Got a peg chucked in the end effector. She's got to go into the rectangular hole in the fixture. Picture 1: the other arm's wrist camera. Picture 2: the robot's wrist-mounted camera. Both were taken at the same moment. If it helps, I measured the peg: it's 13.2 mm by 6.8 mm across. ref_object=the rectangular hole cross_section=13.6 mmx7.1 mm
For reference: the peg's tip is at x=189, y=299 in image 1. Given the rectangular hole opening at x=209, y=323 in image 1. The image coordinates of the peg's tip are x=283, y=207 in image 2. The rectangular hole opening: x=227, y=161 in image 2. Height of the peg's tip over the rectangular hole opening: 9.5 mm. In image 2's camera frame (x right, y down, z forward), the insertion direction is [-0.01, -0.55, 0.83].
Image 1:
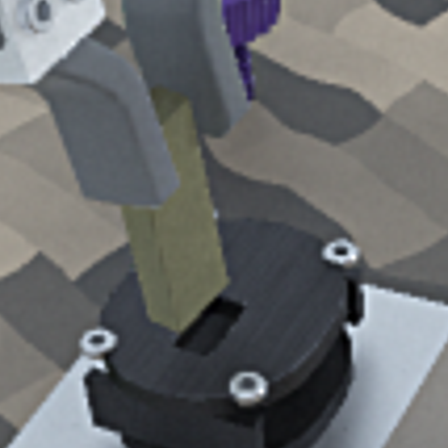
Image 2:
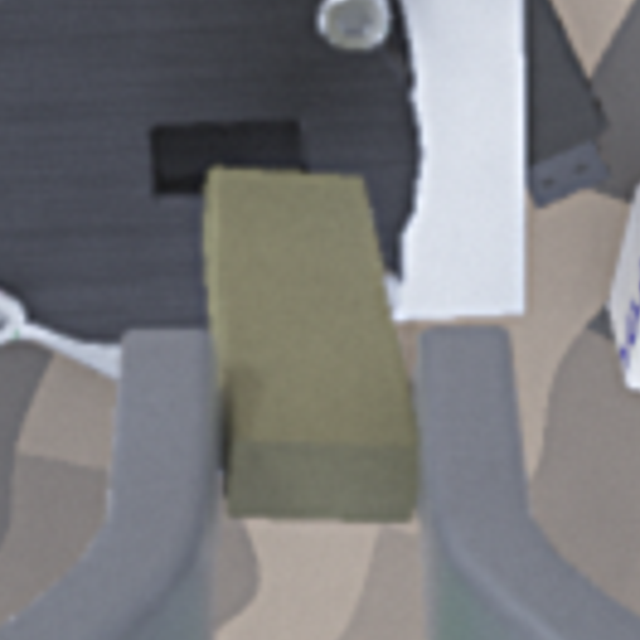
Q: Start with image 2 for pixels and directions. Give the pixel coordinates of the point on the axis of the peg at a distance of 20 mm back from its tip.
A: x=302, y=336

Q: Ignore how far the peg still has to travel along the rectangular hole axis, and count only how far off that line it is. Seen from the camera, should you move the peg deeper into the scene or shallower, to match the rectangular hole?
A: Deeper

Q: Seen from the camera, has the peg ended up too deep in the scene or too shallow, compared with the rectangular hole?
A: Too shallow

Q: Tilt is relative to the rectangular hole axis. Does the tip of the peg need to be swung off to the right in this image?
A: Yes.

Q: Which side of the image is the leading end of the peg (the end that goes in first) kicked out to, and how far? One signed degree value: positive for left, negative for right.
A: 5°

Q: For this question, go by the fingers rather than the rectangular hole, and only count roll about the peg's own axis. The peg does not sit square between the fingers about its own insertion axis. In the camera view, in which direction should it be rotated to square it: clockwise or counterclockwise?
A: Counterclockwise

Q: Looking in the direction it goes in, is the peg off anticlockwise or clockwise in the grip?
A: clockwise

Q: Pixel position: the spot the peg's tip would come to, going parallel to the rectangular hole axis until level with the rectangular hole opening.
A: x=284, y=155

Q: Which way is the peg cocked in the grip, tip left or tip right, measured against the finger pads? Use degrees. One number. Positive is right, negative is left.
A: -5

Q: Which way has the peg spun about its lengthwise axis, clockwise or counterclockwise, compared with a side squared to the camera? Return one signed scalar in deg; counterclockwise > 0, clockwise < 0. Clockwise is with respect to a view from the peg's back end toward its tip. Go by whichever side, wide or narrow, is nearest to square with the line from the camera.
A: -14

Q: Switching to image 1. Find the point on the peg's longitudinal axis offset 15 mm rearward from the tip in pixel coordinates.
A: x=172, y=232

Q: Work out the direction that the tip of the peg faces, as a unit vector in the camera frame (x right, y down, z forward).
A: [0.08, 0.73, 0.68]

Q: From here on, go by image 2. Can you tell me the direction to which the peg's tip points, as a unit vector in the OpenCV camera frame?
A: [-0.10, -0.56, 0.82]

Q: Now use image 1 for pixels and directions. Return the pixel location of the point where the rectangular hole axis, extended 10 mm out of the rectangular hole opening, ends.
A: x=202, y=277

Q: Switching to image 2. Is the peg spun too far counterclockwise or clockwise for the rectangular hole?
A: Clockwise

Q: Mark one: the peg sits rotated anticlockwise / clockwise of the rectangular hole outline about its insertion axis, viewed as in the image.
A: clockwise

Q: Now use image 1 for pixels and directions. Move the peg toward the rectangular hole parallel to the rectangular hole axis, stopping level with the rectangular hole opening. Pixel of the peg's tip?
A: x=195, y=343

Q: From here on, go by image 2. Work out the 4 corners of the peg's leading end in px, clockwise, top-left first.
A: x=208, y=167, x=364, y=177, x=354, y=246, x=202, y=237

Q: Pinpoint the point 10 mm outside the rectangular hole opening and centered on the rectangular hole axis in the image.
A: x=222, y=215

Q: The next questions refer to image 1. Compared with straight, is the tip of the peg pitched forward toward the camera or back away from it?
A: The tip is pitched back away from the camera.

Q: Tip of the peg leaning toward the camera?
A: No
